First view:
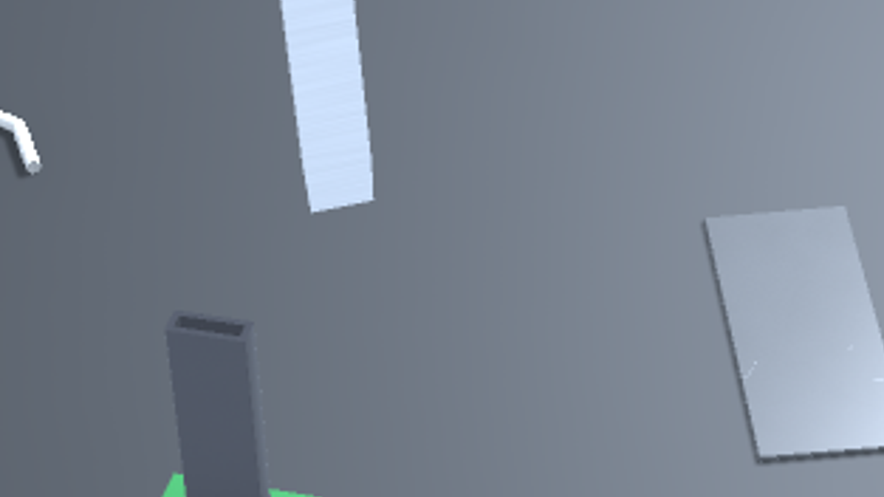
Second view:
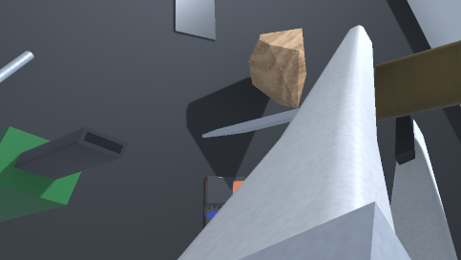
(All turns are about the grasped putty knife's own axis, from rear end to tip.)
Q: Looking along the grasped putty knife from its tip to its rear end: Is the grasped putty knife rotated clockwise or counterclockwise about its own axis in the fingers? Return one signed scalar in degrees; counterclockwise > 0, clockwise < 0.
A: +32
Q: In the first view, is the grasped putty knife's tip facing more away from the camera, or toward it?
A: Away
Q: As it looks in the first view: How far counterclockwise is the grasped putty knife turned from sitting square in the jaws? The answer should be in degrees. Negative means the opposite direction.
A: -32
